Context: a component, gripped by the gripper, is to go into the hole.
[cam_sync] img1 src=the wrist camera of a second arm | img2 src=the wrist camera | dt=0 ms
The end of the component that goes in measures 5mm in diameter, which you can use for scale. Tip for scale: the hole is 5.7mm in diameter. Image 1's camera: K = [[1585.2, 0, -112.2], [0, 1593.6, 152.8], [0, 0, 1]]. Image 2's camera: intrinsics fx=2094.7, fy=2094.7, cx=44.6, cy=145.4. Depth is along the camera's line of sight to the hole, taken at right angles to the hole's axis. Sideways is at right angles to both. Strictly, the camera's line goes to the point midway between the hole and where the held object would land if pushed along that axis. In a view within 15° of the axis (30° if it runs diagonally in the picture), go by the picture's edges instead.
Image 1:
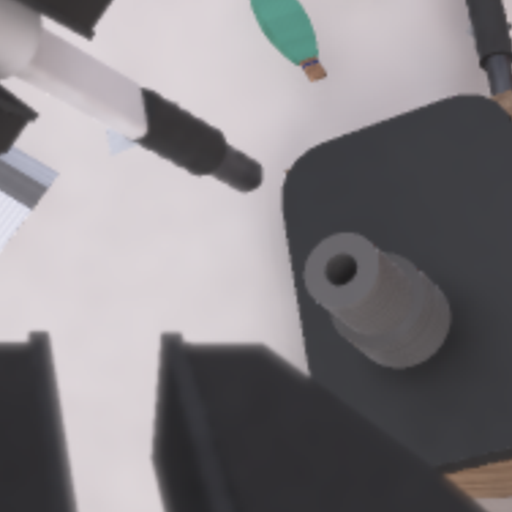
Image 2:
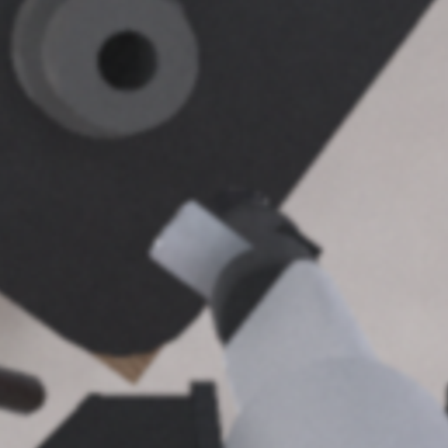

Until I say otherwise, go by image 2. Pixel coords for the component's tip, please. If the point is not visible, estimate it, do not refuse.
x=236, y=219
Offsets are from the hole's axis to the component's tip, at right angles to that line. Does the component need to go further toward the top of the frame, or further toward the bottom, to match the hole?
Further toward the top
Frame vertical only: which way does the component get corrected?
Toward the top
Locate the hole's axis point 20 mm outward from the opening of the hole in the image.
x=161, y=77
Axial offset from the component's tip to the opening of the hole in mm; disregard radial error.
45.3 mm
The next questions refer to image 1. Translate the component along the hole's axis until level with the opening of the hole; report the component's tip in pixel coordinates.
x=381, y=289
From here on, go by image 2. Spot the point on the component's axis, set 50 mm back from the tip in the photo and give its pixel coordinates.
x=320, y=424
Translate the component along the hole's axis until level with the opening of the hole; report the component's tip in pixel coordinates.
x=142, y=149
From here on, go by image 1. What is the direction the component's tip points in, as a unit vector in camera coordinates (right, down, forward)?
[0.66, 0.29, 0.70]
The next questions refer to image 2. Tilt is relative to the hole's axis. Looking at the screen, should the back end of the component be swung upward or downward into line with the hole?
upward
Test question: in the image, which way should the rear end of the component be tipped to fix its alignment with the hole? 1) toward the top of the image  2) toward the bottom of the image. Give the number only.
1
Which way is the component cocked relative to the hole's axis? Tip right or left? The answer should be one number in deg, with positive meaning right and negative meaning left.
6
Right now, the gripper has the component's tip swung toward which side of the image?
Right
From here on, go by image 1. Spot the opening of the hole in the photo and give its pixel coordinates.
x=341, y=269
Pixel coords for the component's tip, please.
x=251, y=178
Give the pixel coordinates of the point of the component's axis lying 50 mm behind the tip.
x=43, y=59
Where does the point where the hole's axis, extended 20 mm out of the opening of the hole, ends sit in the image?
x=286, y=223
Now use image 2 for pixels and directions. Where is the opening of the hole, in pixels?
x=127, y=61
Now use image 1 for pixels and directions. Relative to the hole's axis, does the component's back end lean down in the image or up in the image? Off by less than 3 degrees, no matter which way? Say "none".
down
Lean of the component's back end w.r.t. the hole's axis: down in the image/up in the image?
down
